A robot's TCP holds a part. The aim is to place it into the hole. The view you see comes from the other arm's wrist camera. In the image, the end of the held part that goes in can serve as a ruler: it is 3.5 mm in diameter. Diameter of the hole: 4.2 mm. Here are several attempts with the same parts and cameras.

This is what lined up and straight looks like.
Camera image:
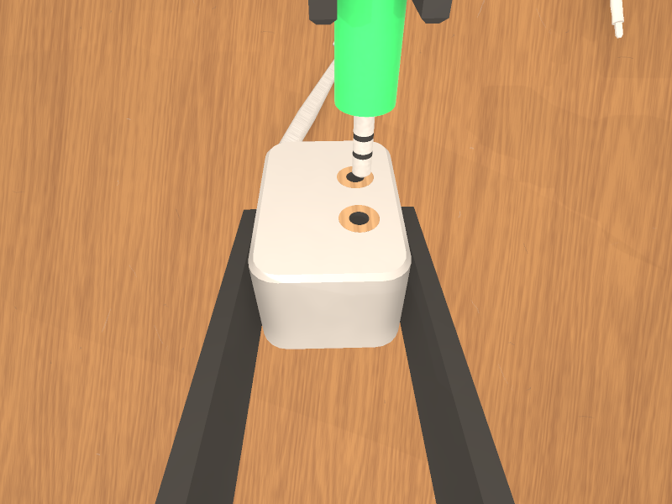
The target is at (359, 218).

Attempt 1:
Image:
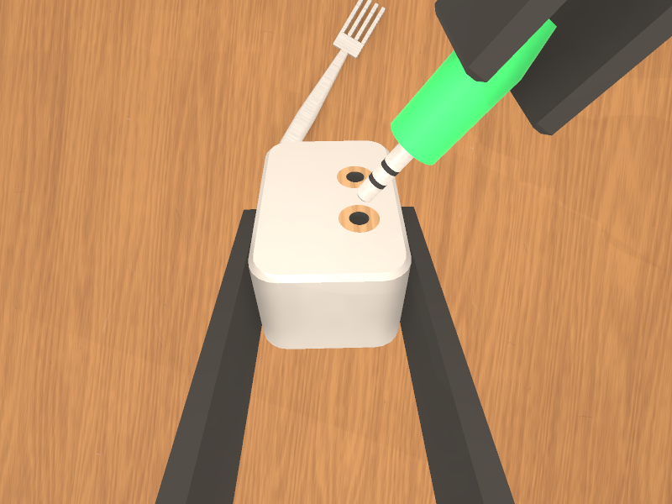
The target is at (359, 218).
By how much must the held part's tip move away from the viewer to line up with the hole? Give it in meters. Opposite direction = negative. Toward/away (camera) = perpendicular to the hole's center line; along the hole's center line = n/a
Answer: 0.003
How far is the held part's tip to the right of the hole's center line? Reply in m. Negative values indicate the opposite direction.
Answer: 0.000
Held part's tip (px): (362, 196)
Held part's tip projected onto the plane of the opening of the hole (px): (360, 228)
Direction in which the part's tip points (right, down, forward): [-0.57, 0.56, 0.60]

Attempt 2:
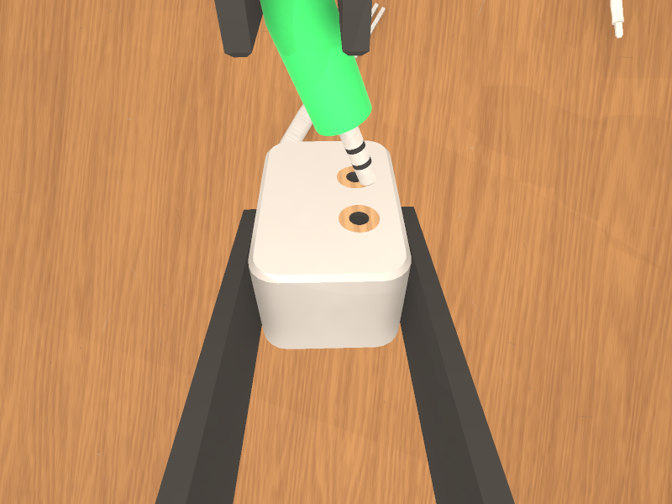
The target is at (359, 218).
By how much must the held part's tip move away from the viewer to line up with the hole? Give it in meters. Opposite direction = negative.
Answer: 0.001
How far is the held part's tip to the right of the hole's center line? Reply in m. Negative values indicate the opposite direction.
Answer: 0.002
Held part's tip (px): (369, 181)
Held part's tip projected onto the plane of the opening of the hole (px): (366, 220)
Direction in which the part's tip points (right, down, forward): [0.36, 0.63, 0.68]

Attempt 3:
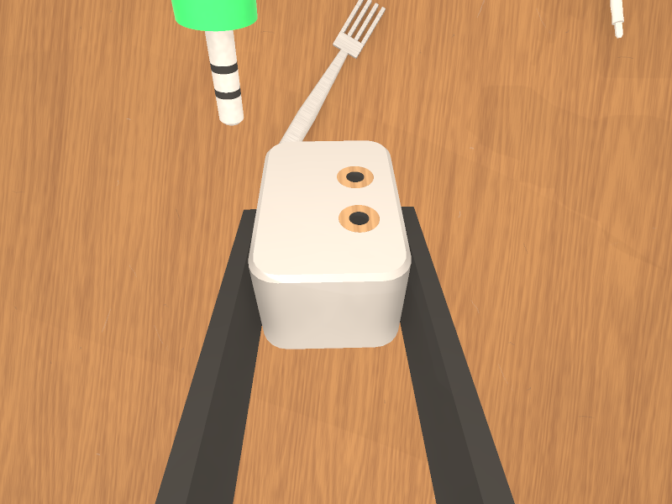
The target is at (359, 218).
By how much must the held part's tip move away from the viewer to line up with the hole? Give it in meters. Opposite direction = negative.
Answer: 0.006
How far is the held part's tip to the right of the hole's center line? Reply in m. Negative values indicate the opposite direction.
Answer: -0.021
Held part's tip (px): (232, 121)
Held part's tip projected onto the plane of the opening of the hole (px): (256, 244)
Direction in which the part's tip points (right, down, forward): [-0.05, 0.69, 0.72]

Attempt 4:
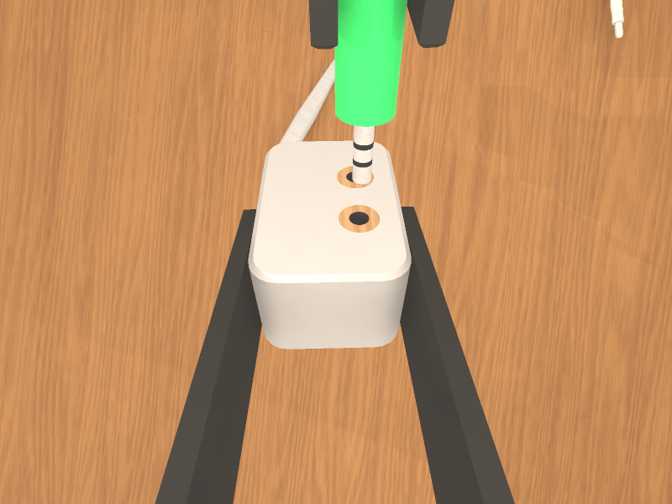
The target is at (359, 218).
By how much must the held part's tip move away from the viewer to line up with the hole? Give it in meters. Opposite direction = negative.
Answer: 0.000
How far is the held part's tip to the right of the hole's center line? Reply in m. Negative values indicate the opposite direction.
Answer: 0.000
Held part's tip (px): (361, 180)
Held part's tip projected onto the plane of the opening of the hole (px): (359, 218)
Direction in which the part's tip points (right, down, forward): [0.00, 0.69, 0.72]

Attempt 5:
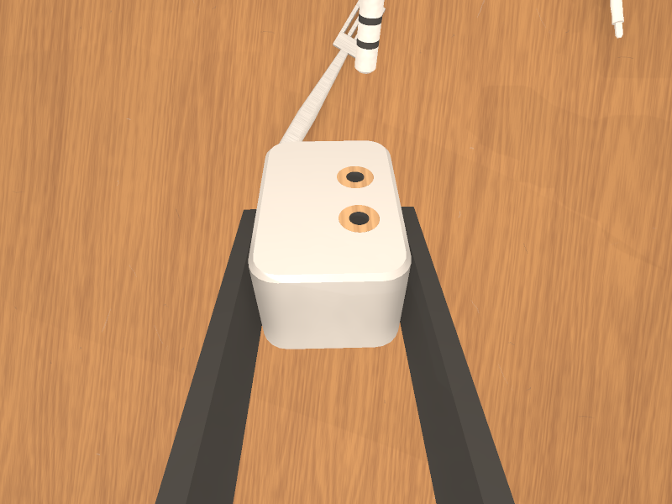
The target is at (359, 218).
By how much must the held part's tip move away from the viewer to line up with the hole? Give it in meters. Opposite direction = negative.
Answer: -0.005
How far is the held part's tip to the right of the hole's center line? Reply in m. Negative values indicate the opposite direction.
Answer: 0.000
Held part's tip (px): (364, 69)
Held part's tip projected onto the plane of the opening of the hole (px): (358, 201)
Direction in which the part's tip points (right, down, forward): [-0.05, 0.62, 0.78]

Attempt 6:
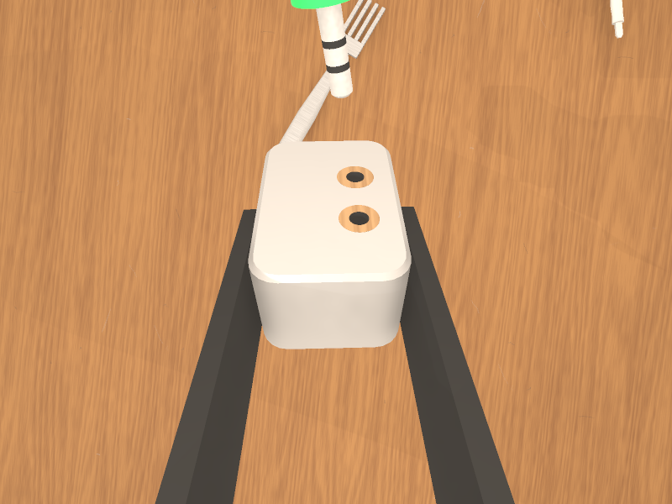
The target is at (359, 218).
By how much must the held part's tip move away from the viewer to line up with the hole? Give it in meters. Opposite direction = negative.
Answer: 0.000
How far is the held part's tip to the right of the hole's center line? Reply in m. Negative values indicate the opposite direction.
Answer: -0.004
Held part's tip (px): (342, 94)
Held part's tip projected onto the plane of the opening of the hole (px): (341, 218)
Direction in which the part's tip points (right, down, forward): [0.16, 0.68, 0.71]
